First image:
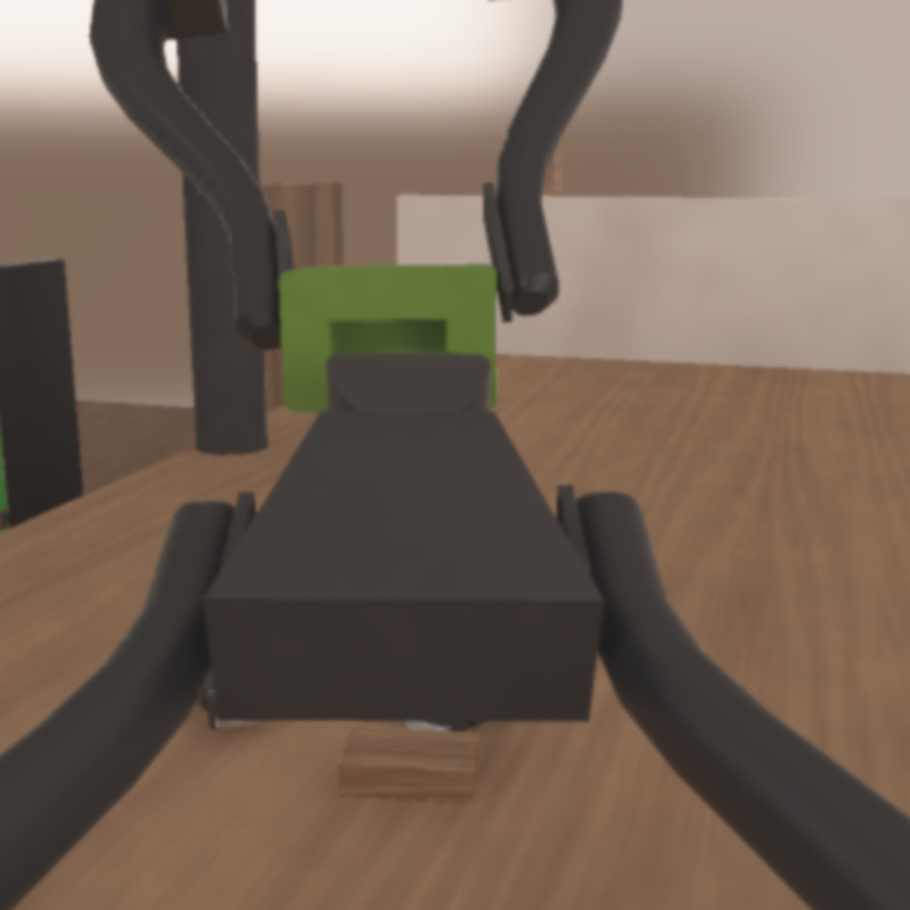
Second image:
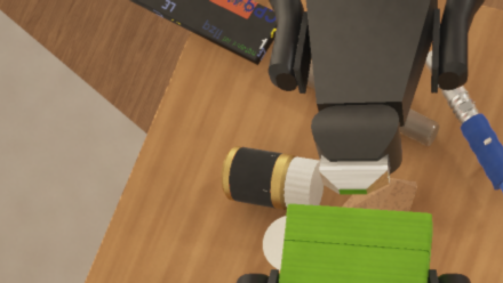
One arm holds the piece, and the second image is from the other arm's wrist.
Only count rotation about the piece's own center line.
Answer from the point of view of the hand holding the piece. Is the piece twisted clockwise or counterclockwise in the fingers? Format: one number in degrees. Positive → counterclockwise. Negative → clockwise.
-2
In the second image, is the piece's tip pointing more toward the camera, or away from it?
toward
